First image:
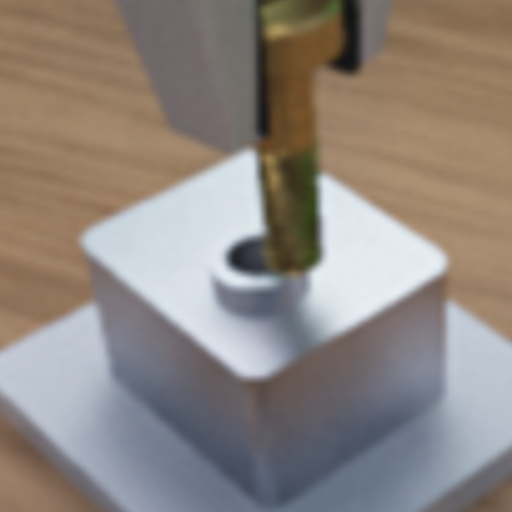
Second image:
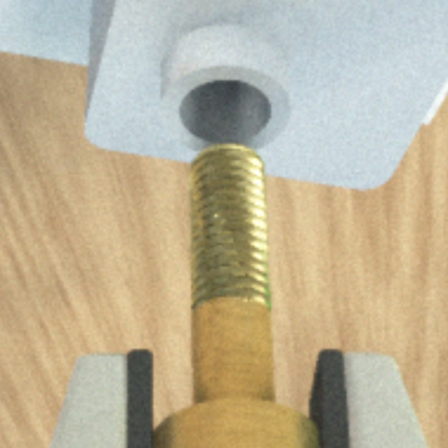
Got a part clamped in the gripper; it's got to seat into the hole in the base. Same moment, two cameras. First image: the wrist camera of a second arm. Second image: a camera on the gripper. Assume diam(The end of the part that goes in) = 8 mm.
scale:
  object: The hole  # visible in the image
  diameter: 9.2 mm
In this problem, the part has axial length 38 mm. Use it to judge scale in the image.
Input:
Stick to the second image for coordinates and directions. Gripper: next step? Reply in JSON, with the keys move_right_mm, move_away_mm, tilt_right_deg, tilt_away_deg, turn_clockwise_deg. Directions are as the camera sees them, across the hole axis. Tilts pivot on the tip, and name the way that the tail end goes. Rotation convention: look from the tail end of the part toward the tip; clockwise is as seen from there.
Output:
{"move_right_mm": -0.1, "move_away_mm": -6.1, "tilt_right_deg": -1, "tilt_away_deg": 0, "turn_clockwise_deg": 0}
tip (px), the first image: [295, 259]
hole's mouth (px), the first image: [258, 255]
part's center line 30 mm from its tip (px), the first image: [278, 57]
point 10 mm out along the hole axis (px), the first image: [251, 194]
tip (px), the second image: [227, 166]
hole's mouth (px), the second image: [225, 112]
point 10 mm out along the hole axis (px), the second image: [226, 192]
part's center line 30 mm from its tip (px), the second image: [234, 422]
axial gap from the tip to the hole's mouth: 1.8 mm
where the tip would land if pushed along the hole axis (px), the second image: [226, 153]
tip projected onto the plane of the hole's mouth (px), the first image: [296, 269]
